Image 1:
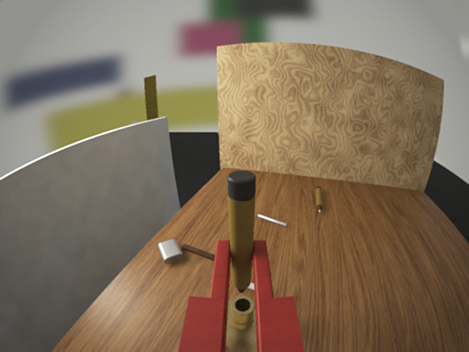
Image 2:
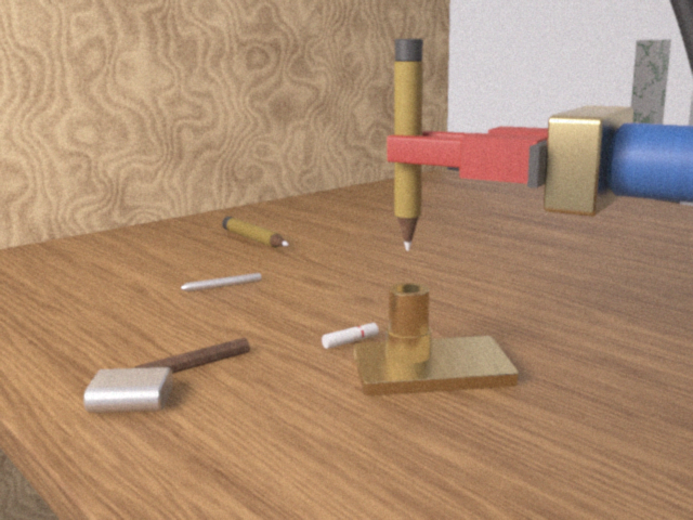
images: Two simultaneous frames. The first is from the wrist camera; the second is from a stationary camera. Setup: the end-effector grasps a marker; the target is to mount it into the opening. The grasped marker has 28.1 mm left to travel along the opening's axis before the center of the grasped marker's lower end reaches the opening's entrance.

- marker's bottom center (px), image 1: (241, 293)
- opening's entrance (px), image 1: (242, 304)
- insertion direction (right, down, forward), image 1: [0.01, 0.91, 0.42]
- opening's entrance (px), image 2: (408, 288)
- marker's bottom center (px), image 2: (407, 250)
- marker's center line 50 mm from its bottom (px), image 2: (408, 177)
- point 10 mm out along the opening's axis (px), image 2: (409, 275)
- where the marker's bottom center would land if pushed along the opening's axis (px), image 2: (407, 289)
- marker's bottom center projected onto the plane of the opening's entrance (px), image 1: (241, 304)
